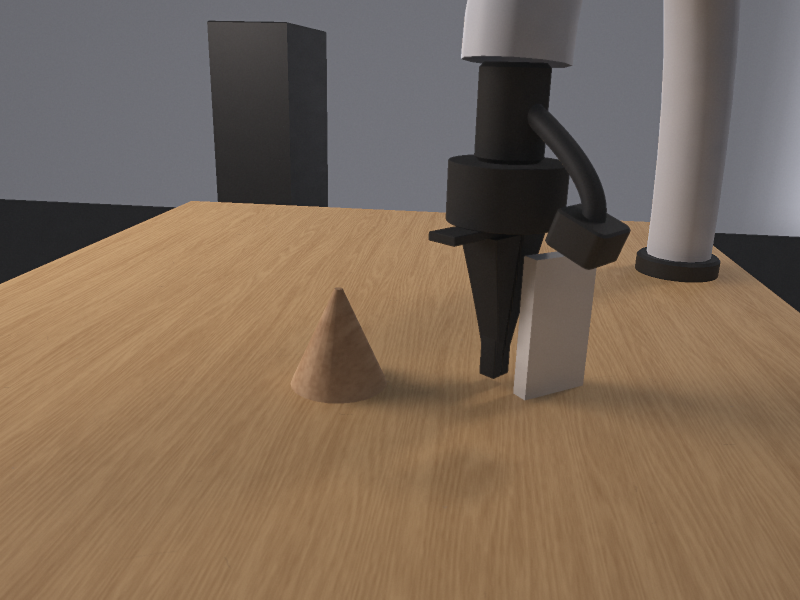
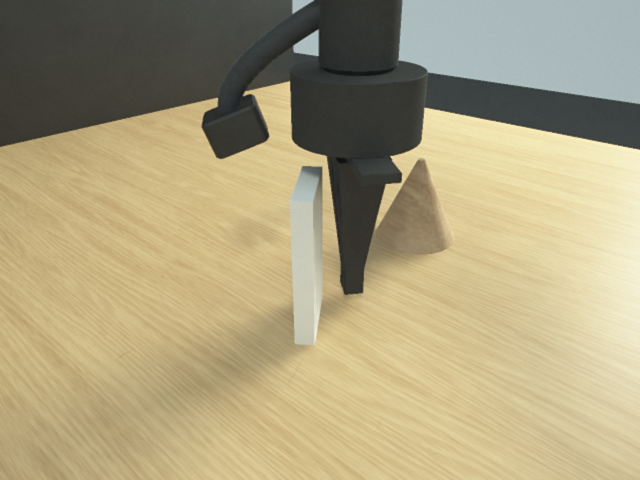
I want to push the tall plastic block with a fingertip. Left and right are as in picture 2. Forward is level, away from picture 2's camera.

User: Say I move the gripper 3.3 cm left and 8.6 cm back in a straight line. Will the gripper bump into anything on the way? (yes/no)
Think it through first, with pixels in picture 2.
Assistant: Path of the gripper's tip: [351, 287] to [302, 372]
Height above the table: 0.7 cm to 0.7 cm
After 1.3 cm, a finger hits the tall plastic block at [321, 166].
Answer: yes
